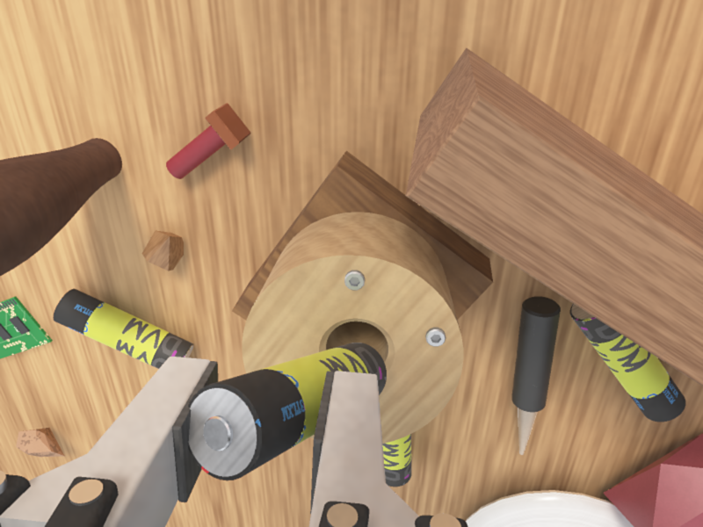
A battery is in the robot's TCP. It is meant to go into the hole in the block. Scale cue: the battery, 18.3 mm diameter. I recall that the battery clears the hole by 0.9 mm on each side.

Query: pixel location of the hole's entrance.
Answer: (356, 352)
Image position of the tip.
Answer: (359, 372)
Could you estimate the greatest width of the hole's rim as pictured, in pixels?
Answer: 63
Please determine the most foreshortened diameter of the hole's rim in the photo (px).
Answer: 54
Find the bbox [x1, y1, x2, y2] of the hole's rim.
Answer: [325, 324, 388, 378]
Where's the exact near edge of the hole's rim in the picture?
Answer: (359, 324)
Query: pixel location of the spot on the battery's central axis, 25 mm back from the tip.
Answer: (320, 389)
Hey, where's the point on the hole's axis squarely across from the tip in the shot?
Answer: (355, 367)
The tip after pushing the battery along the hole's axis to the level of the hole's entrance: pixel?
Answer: (360, 357)
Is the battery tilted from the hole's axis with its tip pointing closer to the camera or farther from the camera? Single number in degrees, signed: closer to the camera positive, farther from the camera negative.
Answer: -21
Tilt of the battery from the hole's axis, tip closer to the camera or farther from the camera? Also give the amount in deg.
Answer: 21° farther
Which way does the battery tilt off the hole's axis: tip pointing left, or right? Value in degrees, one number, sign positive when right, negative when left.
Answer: 23
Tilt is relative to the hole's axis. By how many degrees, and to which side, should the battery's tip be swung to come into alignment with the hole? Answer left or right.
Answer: 23 degrees, left
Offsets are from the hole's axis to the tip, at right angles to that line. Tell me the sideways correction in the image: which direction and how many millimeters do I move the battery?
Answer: Left, 1.3 mm
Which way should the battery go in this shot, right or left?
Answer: It should go left.
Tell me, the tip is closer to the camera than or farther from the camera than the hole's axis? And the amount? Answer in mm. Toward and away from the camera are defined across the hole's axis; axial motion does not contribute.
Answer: 1.7 mm farther
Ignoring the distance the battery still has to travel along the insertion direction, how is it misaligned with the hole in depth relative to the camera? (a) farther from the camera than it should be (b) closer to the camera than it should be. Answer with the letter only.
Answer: a
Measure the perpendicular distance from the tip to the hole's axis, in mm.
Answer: 2.2
